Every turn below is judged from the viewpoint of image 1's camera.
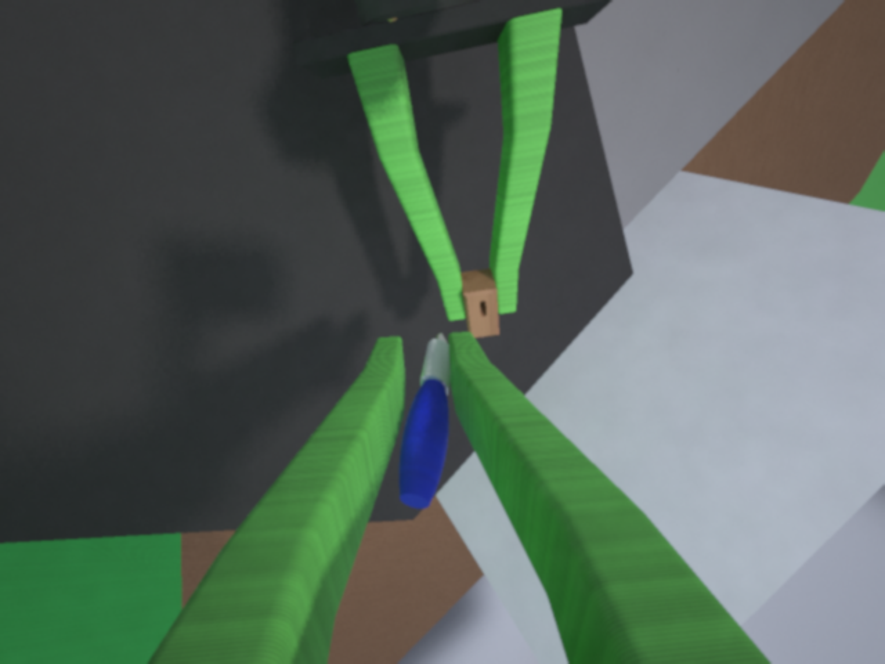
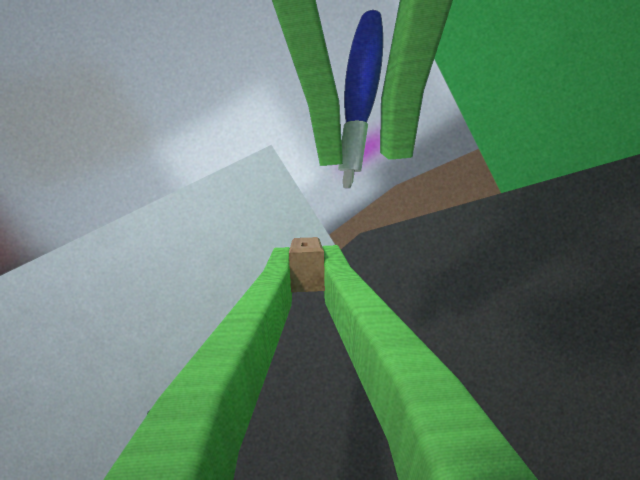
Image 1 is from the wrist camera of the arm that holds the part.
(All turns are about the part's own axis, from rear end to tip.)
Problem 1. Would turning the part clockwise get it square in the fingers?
yes

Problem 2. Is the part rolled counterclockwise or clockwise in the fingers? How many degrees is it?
counterclockwise, 24 deg
